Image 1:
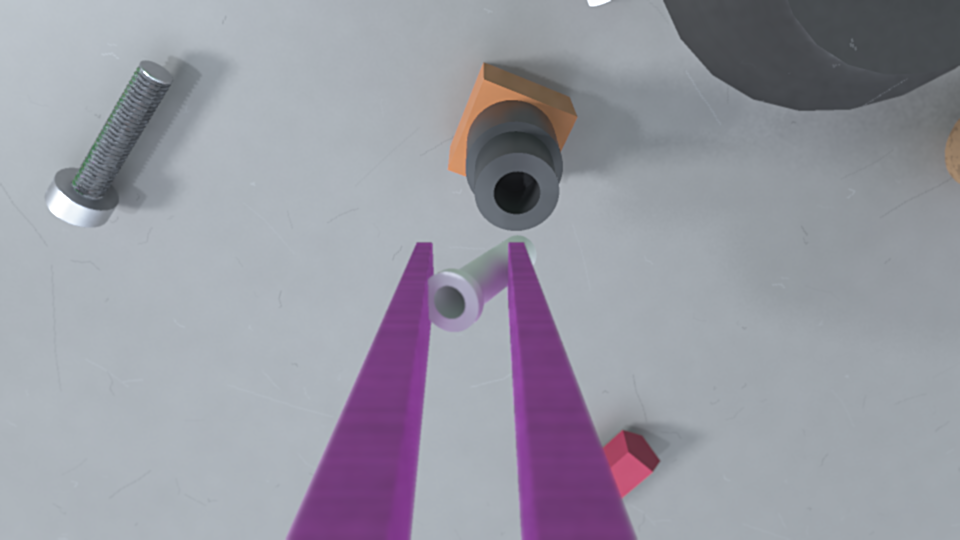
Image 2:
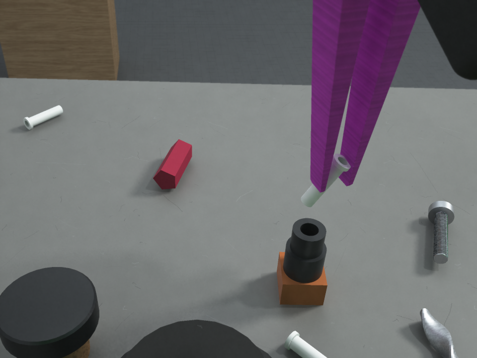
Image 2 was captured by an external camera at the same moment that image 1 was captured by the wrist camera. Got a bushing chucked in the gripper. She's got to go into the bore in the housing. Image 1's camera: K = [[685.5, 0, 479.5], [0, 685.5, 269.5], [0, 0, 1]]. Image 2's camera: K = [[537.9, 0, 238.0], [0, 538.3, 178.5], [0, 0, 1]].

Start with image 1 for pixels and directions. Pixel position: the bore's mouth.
(516, 193)
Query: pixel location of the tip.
(518, 253)
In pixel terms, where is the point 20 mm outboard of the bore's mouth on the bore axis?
(522, 241)
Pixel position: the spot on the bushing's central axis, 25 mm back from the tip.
(461, 294)
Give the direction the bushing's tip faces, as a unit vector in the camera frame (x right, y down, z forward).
[0.40, -0.27, 0.88]
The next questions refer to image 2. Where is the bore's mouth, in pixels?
(309, 229)
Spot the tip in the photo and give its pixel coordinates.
(306, 201)
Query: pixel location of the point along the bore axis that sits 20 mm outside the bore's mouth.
(314, 198)
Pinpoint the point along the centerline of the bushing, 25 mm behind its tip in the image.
(337, 167)
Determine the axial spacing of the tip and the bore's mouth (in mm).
12.7 mm
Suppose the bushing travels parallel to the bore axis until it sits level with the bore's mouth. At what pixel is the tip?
(303, 221)
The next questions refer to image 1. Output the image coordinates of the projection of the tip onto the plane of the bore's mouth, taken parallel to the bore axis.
(515, 222)
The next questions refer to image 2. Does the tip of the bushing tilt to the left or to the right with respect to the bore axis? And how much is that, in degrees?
left, 27°
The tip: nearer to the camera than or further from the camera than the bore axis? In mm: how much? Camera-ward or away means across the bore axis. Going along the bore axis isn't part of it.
further, 5.3 mm
